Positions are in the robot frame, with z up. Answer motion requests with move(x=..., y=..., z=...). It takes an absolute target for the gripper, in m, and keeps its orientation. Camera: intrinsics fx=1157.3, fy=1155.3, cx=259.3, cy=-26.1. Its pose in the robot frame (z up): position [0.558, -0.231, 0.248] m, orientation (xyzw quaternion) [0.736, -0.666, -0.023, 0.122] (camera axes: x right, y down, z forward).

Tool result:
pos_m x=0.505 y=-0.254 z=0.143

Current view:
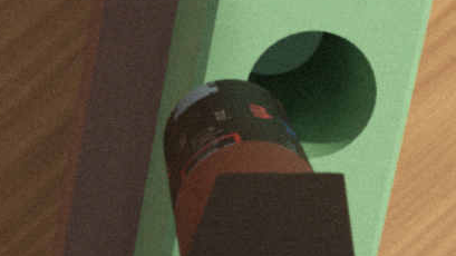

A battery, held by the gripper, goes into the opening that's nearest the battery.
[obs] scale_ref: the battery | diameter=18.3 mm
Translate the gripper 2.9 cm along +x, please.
move(x=0.534, y=-0.254, z=0.143)
